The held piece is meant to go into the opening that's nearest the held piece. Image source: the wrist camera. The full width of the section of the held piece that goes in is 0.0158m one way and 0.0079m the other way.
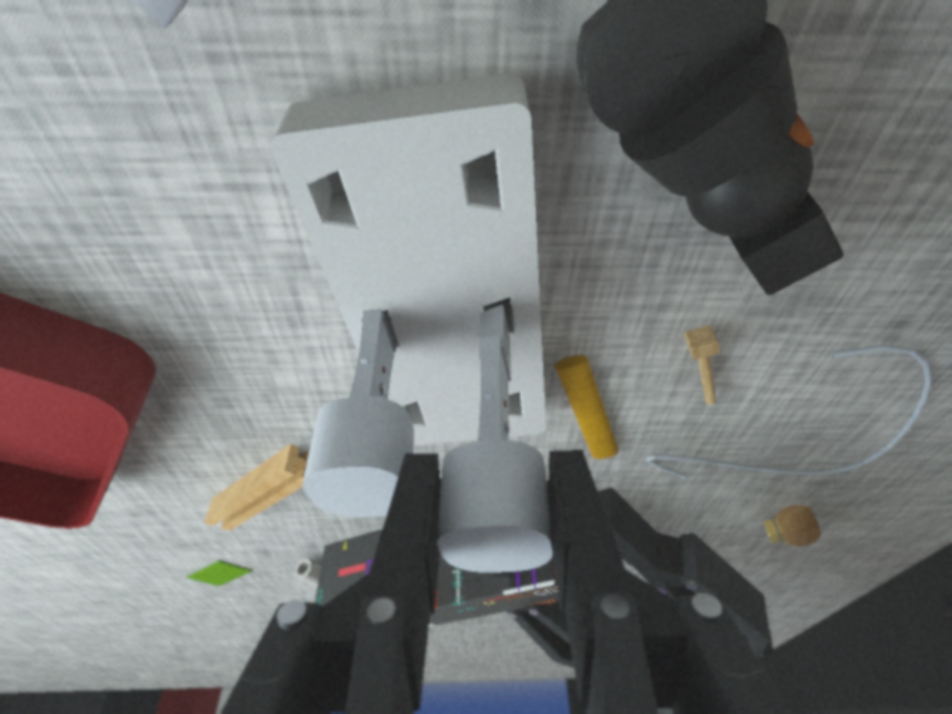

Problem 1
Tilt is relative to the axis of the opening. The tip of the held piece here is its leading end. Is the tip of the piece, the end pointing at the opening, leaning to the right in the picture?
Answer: Yes
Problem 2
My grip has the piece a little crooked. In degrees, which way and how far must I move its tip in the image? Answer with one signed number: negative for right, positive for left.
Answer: 2.4°
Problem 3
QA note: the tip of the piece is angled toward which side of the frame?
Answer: Right
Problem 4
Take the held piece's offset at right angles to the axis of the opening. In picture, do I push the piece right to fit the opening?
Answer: Yes
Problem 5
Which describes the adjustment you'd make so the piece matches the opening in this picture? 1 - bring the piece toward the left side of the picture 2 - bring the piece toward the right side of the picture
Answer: 2
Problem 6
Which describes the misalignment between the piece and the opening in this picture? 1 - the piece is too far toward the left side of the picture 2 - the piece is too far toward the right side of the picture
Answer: 1
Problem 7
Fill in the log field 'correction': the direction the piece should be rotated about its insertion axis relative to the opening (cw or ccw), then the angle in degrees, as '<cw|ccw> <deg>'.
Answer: cw 3.8
